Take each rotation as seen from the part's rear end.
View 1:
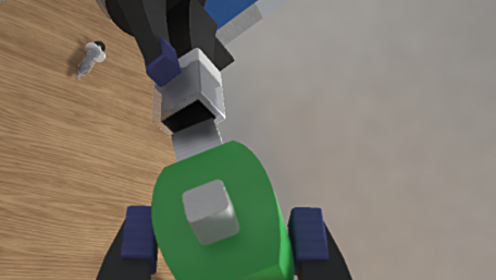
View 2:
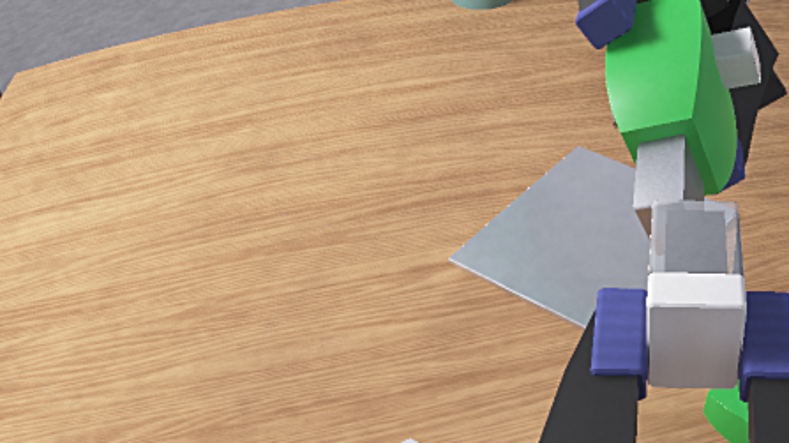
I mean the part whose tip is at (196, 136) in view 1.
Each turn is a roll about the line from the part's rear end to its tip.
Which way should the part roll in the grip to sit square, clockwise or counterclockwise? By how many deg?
clockwise, 19 degrees
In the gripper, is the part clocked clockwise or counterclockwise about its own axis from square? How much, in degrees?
counterclockwise, 19 degrees
